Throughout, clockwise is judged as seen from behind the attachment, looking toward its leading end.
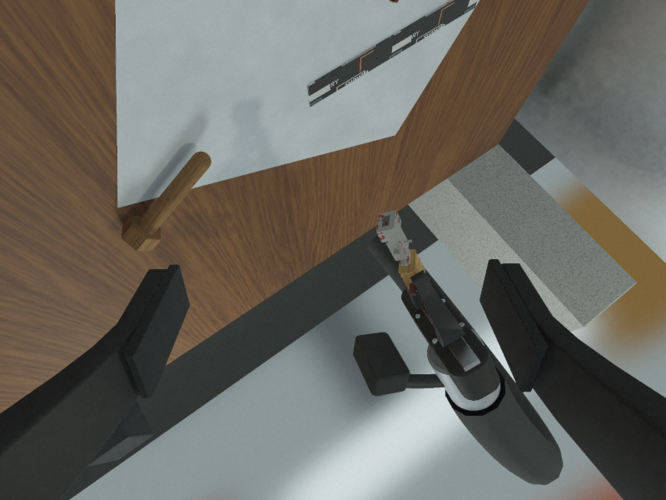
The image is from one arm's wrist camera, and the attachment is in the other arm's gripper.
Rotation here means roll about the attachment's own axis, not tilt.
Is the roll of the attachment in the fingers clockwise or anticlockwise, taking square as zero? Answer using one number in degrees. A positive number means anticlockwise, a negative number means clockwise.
30
